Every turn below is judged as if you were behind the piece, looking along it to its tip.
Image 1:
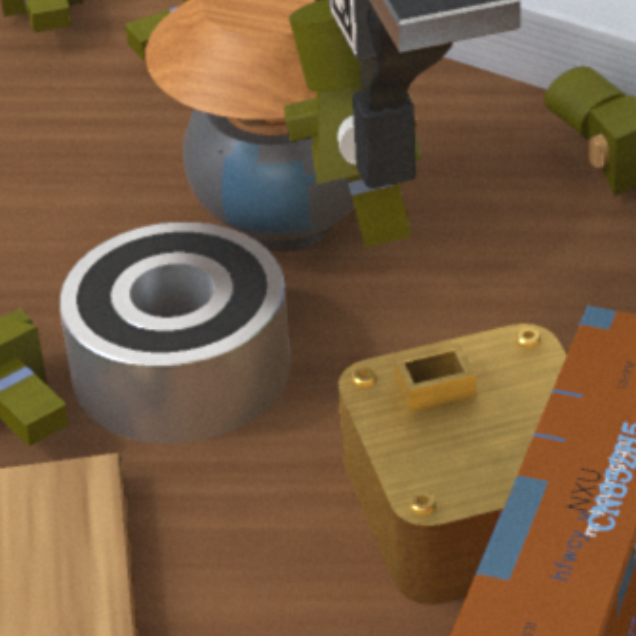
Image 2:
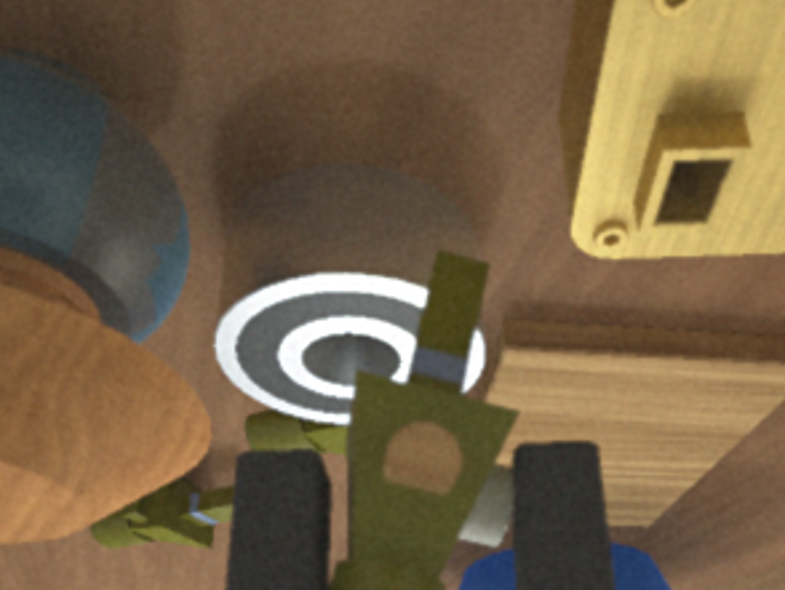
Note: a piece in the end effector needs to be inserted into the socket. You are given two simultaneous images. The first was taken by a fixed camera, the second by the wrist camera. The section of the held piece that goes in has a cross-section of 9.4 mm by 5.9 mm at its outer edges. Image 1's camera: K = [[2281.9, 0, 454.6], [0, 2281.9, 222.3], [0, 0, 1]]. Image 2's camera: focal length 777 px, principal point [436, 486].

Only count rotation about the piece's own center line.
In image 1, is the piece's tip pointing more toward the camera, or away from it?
away
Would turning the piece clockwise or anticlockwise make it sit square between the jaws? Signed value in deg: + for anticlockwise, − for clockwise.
10
